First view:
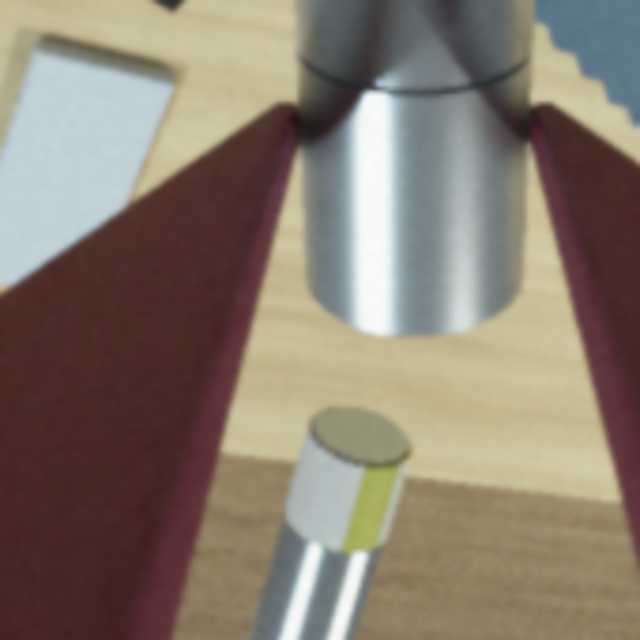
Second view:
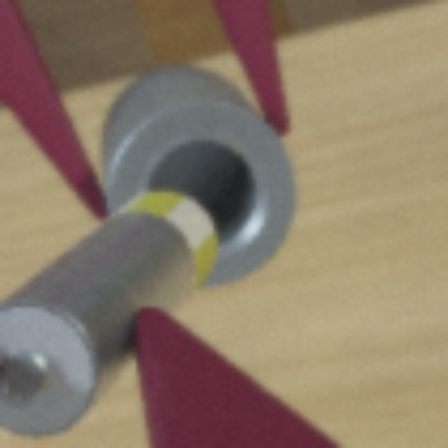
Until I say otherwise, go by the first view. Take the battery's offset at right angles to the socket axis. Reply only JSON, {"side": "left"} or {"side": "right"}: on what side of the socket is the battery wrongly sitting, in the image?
{"side": "left"}
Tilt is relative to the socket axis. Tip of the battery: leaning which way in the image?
Right
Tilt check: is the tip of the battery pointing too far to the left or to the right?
right
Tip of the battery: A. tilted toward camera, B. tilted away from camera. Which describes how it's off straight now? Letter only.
B
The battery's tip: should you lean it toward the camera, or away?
toward
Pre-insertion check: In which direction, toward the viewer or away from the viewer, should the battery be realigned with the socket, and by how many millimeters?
Away from the viewer, 0.9 mm
